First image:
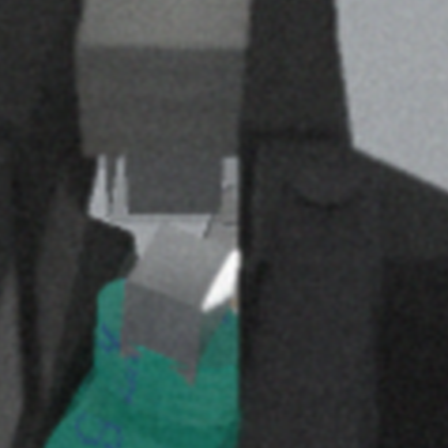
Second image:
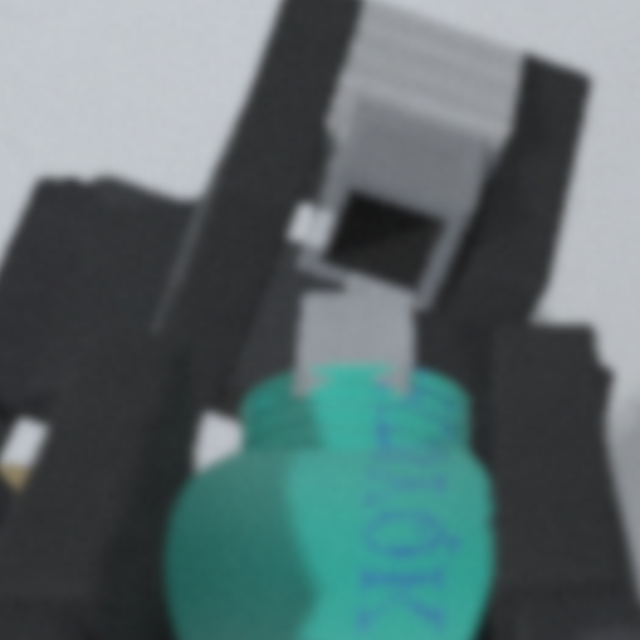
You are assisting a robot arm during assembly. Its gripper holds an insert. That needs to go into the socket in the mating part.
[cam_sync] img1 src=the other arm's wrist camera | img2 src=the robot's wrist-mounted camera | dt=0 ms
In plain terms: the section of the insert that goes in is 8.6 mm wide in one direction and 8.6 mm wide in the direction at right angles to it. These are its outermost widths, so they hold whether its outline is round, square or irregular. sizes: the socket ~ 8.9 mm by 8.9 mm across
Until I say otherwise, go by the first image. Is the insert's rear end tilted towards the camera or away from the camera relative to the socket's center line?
away

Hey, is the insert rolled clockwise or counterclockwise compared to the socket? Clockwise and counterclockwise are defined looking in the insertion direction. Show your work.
Across its tip, its midline runs from [145, 250] to [217, 279]
Matched to the socket, that would run from [141, 261] to [221, 267]
So it's rolled about 21° counterclockwise
Answer: counterclockwise

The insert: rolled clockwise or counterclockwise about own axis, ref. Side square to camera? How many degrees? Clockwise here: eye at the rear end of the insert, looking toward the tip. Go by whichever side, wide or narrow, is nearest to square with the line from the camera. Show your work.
Across its tip, its midline runs from [145, 250] to [217, 279]
Square to the camera, that would run from [141, 261] to [221, 268]
So it's rolled about 20° counterclockwise
Answer: counterclockwise, 20°

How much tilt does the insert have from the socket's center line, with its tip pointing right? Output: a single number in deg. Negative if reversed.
5
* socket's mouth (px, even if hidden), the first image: [177, 180]
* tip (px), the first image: [181, 264]
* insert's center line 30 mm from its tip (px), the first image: [164, 435]
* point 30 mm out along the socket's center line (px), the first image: [186, 380]
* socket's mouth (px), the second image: [383, 241]
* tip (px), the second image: [361, 332]
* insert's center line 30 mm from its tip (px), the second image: [342, 608]
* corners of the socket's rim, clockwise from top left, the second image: [349, 186], [449, 220], [416, 295], [319, 262]
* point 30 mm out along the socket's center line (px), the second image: [323, 491]
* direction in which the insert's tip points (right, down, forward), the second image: [-0.03, -0.56, 0.83]
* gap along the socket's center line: 11.9 mm
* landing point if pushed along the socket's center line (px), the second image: [383, 241]
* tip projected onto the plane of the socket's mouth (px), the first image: [177, 180]
